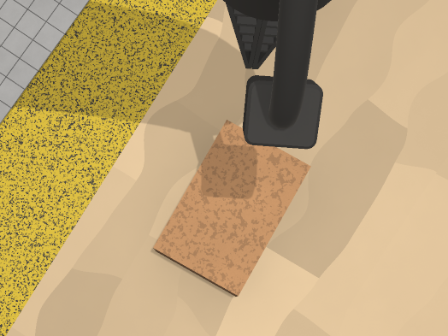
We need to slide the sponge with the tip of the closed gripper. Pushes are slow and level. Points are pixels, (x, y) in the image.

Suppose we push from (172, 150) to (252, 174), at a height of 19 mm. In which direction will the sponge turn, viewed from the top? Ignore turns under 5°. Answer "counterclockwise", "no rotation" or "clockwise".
clockwise
